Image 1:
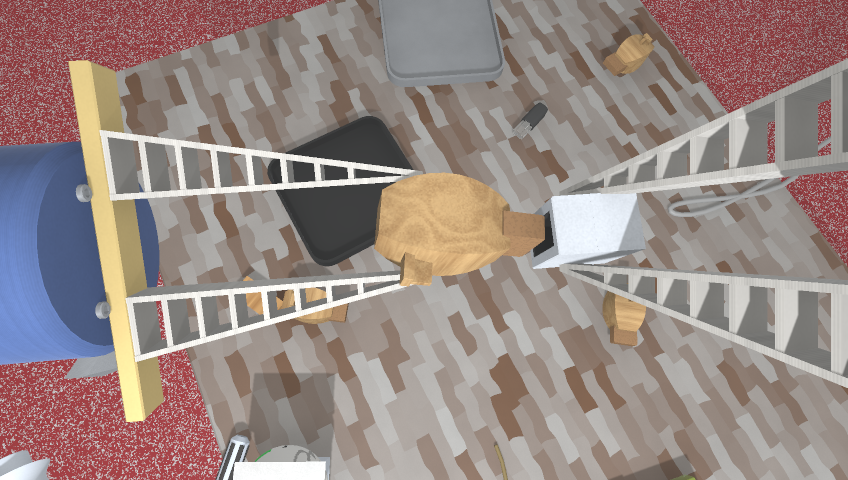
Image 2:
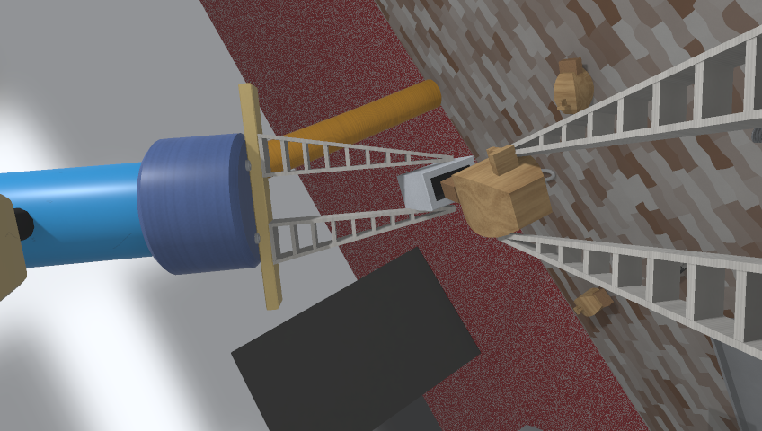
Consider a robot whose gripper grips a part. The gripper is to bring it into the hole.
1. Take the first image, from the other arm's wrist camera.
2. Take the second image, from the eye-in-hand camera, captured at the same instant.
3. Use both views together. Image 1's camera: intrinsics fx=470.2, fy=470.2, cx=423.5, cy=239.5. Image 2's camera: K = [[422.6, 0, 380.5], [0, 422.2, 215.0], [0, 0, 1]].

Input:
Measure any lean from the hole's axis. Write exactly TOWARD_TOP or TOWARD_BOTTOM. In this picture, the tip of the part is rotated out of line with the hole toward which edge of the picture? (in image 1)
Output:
TOWARD_BOTTOM
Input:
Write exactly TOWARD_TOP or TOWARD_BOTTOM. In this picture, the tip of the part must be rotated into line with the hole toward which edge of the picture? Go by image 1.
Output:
TOWARD_TOP
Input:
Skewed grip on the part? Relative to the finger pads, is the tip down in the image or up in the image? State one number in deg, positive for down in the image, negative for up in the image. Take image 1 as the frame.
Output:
10.8
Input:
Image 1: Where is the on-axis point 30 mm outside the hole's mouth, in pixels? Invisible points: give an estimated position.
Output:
(449, 242)
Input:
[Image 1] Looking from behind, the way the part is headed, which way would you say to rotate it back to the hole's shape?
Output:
Clockwise.
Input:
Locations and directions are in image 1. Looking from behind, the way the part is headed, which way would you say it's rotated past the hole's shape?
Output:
Counterclockwise.
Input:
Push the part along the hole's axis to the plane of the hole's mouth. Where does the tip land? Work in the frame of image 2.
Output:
(457, 181)
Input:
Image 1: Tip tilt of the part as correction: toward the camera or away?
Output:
As correction, the tip should be tilted 6.2° toward the camera.
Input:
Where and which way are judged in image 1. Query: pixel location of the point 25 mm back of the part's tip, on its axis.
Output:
(459, 229)
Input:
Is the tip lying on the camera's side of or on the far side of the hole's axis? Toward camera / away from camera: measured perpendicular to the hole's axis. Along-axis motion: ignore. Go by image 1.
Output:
far side
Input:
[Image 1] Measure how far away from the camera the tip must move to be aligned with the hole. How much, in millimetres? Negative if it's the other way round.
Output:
-2
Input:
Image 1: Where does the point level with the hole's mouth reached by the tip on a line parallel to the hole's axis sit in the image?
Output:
(539, 236)
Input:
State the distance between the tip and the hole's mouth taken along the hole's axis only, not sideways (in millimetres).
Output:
2
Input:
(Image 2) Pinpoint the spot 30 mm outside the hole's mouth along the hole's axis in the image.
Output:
(495, 180)
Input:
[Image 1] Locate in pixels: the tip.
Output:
(532, 237)
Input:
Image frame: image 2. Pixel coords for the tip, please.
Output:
(459, 181)
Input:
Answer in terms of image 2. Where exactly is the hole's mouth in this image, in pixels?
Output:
(453, 182)
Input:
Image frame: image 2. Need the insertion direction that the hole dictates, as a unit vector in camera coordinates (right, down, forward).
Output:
[-0.40, -0.04, 0.92]
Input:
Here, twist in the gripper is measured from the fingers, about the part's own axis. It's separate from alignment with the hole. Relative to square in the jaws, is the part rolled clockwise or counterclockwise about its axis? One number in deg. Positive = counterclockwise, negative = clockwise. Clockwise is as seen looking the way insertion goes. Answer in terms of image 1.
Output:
25.8
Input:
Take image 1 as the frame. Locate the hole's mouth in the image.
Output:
(541, 235)
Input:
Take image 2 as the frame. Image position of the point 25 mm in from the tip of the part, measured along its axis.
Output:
(489, 190)
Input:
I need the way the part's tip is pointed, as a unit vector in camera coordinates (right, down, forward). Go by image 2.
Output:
[-0.31, -0.22, 0.92]
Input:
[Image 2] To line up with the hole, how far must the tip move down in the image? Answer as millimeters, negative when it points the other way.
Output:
0
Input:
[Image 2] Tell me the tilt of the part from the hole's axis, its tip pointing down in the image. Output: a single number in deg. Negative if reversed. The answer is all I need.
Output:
-10.4
